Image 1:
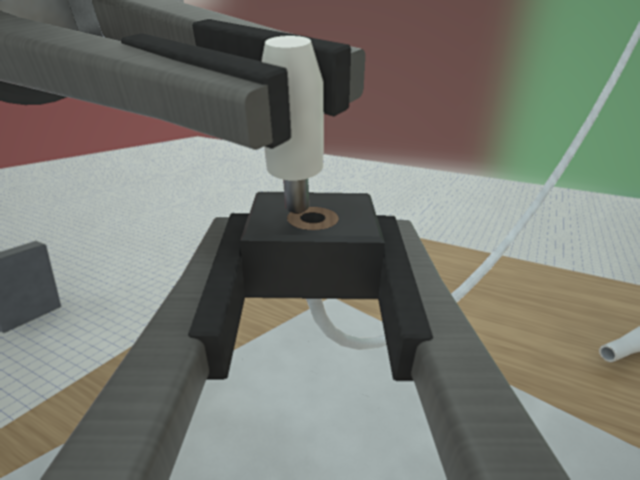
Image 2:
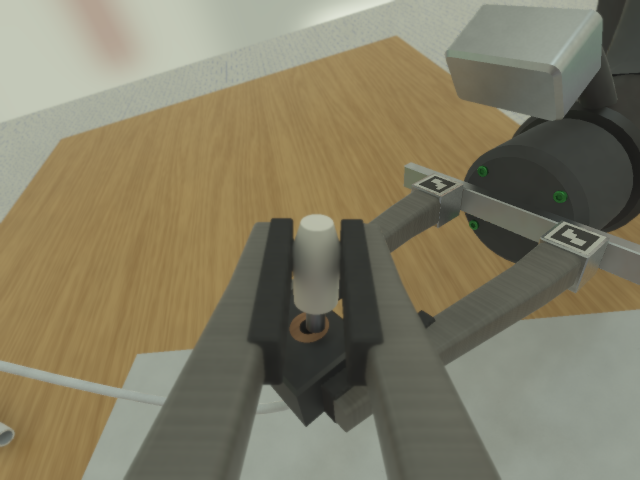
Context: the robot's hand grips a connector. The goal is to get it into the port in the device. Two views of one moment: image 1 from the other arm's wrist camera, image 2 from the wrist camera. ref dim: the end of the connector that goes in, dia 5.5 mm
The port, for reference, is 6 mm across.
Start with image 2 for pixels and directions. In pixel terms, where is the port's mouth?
(309, 326)

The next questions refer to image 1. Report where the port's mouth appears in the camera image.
(312, 217)

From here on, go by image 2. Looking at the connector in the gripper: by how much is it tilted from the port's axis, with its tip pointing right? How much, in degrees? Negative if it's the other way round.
-9

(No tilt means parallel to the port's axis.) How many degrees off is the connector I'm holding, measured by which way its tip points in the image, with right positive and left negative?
-9°

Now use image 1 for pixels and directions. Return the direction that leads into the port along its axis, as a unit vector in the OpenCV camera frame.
[-0.02, 0.87, 0.49]

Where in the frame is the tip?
(297, 209)

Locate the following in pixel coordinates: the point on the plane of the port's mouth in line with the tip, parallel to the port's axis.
(297, 217)

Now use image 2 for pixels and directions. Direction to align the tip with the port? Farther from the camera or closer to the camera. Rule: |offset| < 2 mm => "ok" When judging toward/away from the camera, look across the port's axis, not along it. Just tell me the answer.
farther

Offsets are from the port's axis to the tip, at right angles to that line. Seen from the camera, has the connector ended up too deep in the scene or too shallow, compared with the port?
Too shallow

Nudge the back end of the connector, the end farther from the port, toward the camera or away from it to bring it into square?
Toward the camera

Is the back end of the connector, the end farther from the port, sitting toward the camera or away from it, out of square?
Away from it

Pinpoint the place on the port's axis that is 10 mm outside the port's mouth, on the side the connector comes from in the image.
(303, 302)

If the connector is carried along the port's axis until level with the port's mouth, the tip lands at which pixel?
(316, 333)

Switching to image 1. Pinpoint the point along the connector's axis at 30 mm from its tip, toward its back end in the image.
(289, 71)

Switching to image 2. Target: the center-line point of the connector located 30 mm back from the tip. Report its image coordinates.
(316, 240)

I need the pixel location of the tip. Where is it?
(315, 328)

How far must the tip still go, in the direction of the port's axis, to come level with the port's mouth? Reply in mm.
2.2 mm

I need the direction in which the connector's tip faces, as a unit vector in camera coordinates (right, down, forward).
[-0.01, 0.84, 0.55]
